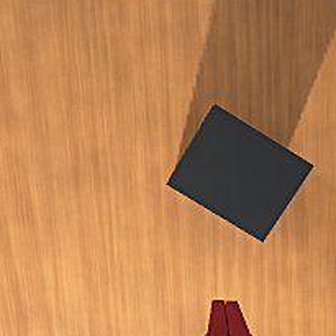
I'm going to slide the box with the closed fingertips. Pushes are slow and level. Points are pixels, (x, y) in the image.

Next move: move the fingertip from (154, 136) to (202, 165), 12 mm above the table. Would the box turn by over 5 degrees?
Yes.
